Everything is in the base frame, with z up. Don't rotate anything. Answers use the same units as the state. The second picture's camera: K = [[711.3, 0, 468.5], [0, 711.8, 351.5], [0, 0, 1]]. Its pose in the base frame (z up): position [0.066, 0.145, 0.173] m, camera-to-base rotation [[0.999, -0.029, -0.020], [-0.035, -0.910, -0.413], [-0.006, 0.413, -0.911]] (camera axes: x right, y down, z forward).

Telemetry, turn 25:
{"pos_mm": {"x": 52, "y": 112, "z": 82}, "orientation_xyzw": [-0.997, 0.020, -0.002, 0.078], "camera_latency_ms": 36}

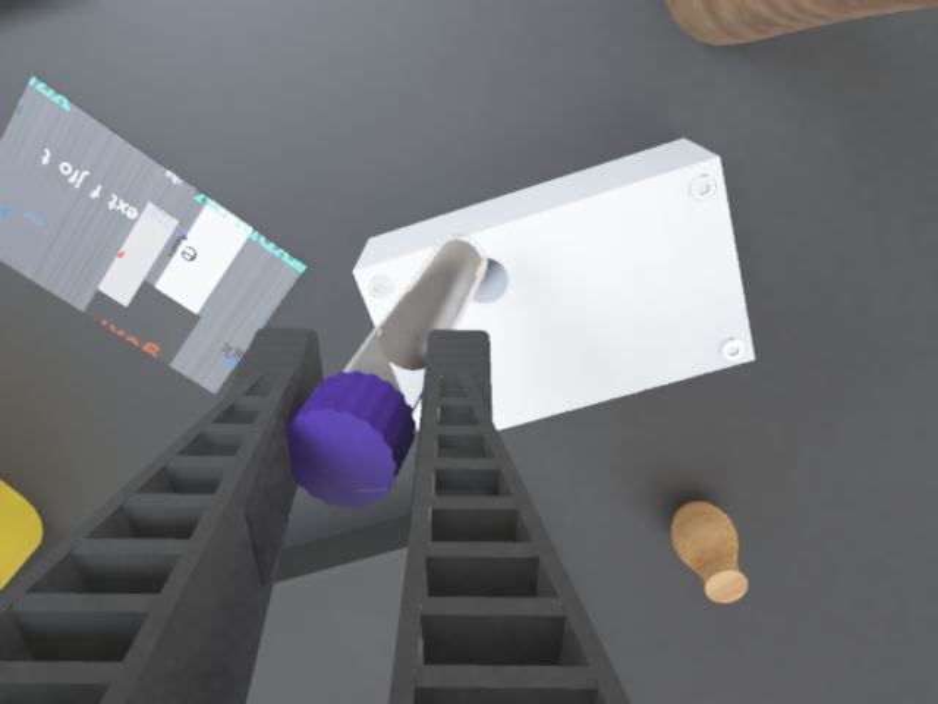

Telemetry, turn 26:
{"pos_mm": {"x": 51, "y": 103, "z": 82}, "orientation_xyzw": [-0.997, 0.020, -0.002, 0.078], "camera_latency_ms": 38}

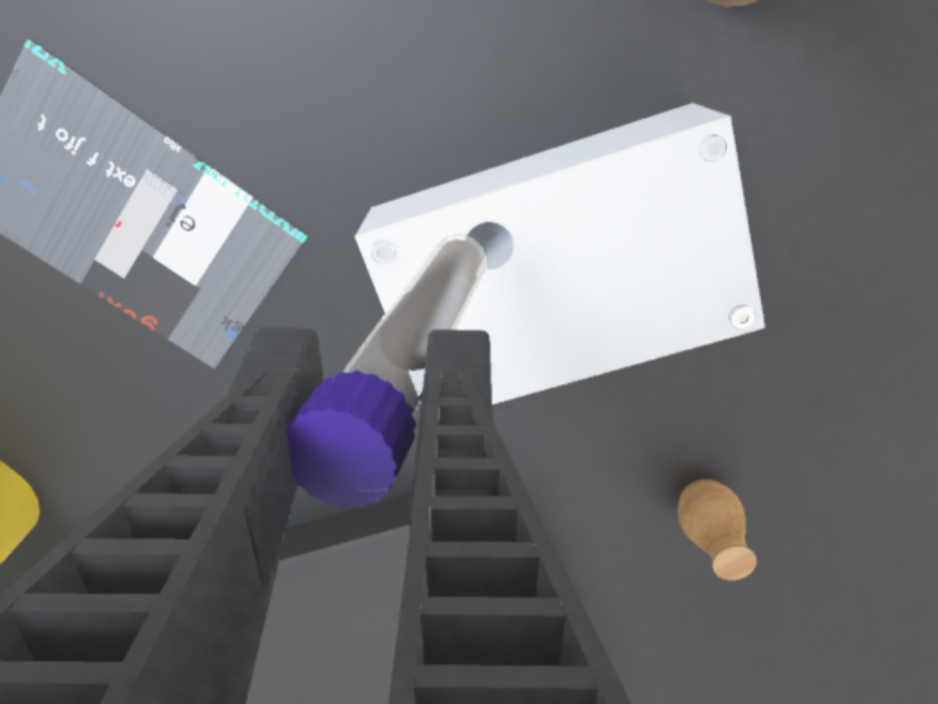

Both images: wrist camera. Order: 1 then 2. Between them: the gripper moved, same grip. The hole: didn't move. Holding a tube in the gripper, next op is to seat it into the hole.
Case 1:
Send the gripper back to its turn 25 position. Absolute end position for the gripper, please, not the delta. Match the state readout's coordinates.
{"x": 52, "y": 112, "z": 82}
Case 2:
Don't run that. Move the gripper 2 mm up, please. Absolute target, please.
{"x": 51, "y": 103, "z": 84}
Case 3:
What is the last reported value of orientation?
[-0.997, 0.020, -0.002, 0.078]
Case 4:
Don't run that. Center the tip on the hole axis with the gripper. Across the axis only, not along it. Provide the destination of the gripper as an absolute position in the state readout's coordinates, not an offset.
{"x": 57, "y": 95, "z": 82}
